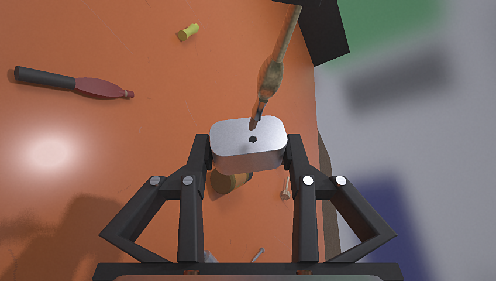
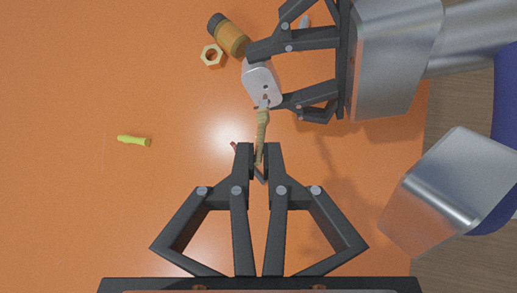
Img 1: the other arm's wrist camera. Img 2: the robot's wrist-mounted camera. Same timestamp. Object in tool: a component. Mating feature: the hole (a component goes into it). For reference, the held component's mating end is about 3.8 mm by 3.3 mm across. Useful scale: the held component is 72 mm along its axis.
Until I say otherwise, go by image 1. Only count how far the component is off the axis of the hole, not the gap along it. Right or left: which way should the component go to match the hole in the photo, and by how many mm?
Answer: Right, 1 mm

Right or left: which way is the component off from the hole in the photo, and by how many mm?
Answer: Left, 1 mm

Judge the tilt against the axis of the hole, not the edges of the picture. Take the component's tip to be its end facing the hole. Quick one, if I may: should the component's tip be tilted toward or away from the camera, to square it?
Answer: Away

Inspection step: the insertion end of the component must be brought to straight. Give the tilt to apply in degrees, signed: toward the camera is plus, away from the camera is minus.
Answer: -3°

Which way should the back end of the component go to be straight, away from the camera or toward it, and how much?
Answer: Toward the camera, 3 degrees.

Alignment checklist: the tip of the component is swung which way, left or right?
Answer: left

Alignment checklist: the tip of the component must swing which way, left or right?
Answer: right

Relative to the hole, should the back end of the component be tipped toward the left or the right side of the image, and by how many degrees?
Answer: Toward the left side, 12 degrees
